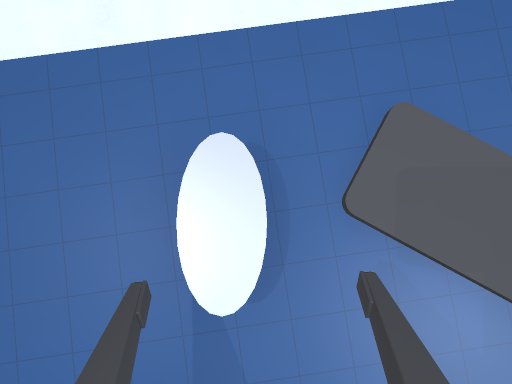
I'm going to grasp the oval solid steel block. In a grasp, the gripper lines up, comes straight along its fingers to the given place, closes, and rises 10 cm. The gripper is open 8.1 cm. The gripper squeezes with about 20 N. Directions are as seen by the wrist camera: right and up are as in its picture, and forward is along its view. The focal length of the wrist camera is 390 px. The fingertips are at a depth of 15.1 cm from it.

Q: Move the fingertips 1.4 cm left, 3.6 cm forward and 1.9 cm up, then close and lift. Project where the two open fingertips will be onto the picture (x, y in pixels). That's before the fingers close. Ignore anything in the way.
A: (141, 229) and (310, 222)

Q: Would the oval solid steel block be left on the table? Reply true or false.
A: false
